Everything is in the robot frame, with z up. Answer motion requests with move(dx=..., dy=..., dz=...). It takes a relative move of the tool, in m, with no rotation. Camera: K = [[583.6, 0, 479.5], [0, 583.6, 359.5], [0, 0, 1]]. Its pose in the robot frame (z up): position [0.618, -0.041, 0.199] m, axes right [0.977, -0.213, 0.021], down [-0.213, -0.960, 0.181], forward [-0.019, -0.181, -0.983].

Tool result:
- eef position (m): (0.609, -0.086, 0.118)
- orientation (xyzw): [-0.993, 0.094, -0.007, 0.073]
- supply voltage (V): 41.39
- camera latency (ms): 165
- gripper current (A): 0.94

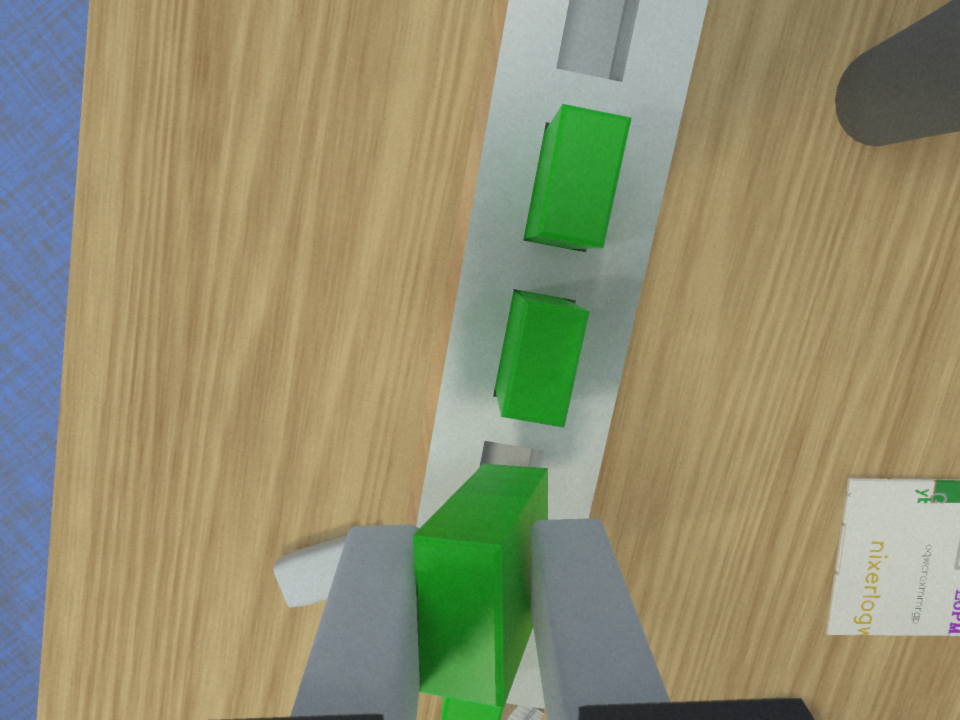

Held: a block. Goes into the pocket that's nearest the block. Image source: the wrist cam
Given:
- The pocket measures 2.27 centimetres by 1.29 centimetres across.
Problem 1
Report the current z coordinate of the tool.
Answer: 0.118 m
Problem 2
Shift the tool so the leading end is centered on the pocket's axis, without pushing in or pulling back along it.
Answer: move(dx=-0.002, dy=-0.003, dz=0.000)
